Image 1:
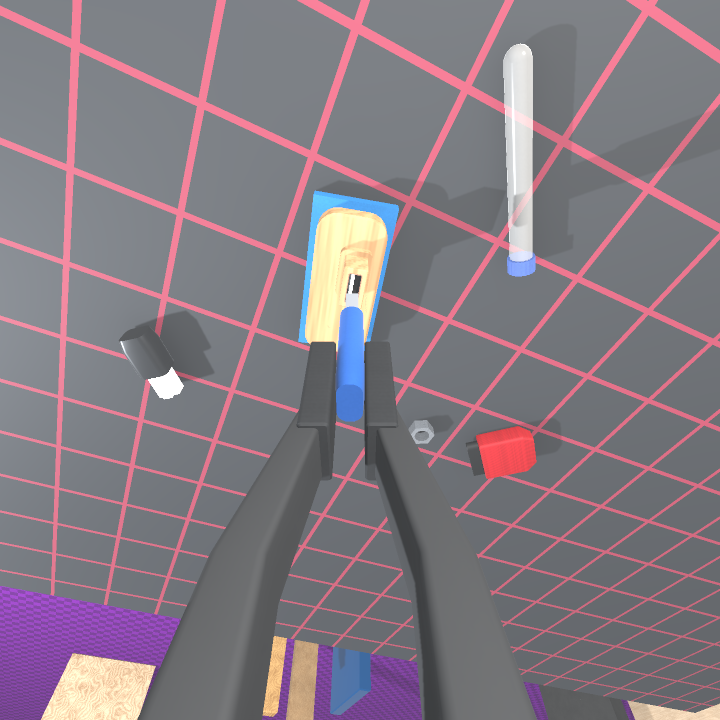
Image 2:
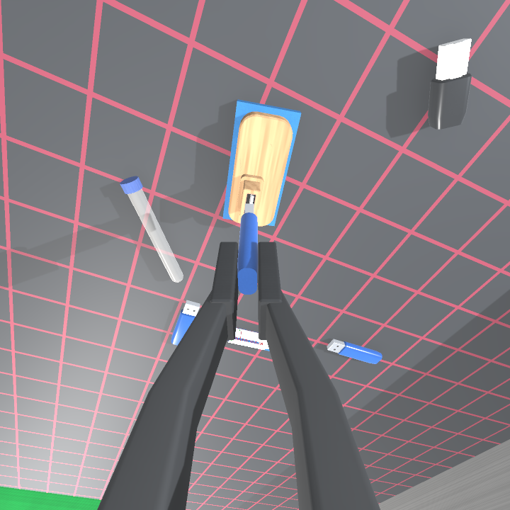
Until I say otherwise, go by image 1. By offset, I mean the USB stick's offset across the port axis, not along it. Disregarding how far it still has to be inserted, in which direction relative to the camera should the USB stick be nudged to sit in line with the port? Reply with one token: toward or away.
toward

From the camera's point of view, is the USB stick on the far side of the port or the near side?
The far side

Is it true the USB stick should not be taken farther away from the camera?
Yes

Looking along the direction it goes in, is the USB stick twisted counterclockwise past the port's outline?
Yes.
